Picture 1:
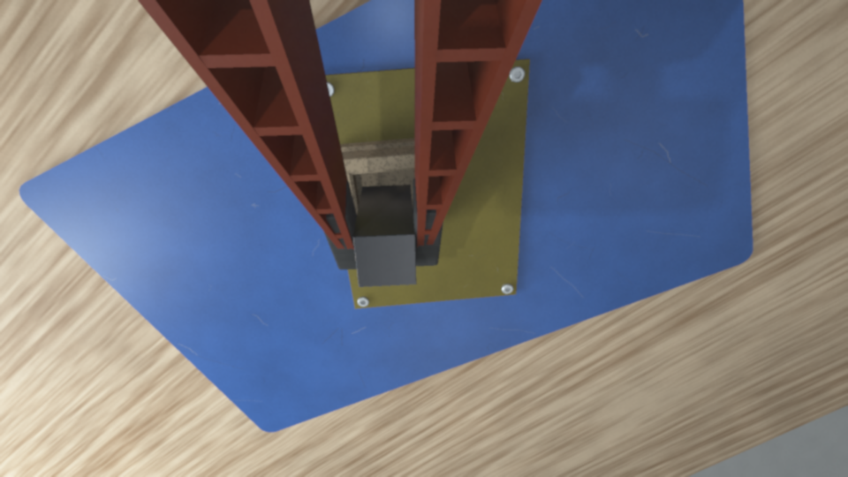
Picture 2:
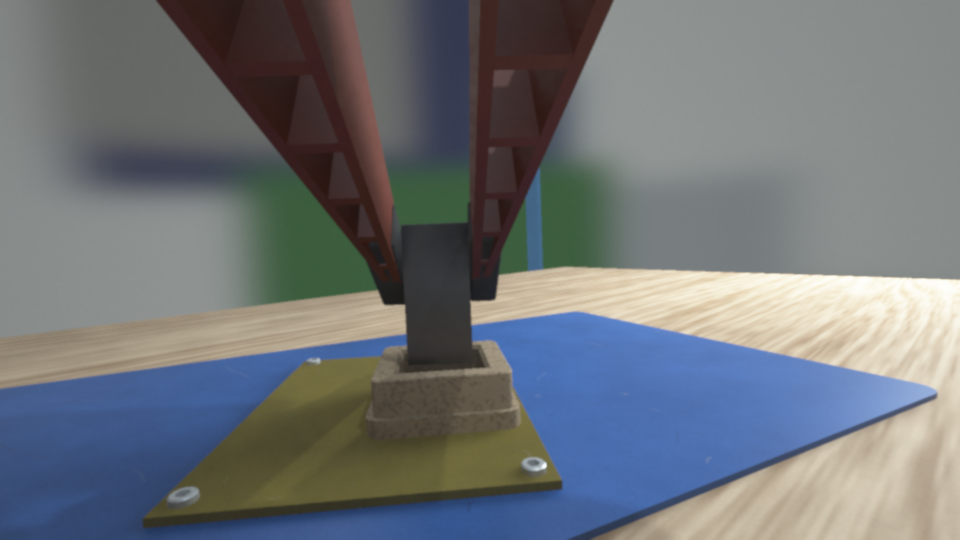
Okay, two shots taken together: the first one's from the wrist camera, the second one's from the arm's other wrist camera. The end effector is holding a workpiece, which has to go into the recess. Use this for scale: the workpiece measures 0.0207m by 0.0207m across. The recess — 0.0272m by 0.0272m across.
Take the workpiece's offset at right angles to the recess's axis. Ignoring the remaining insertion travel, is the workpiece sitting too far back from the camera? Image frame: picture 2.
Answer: Yes.
